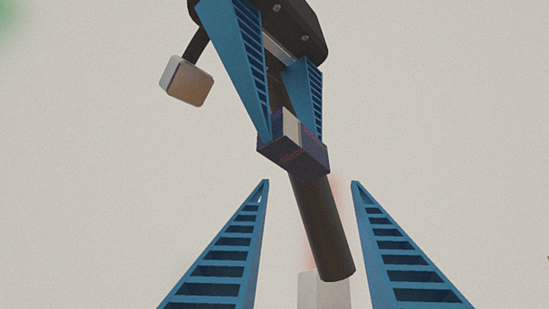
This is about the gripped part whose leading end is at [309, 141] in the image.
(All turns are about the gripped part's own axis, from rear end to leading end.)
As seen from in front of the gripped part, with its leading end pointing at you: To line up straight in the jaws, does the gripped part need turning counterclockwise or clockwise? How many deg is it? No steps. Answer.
Counterclockwise, 17 degrees

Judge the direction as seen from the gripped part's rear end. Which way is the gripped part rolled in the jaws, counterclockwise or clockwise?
Counterclockwise

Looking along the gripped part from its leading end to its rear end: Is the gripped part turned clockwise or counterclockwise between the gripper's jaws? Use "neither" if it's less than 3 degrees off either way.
Clockwise
